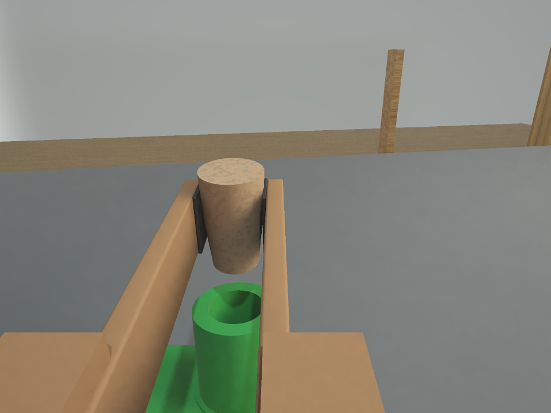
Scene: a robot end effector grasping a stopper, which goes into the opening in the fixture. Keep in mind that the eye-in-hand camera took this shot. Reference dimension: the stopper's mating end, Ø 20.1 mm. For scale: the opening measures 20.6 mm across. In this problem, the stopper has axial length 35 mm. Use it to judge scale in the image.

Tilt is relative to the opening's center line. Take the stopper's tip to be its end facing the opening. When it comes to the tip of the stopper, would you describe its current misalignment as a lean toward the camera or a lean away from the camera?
Away
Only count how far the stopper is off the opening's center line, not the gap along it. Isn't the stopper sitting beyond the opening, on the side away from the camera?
Yes
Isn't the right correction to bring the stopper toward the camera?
Yes
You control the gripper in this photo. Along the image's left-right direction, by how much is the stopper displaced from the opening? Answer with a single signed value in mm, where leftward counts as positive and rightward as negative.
-0.7 mm
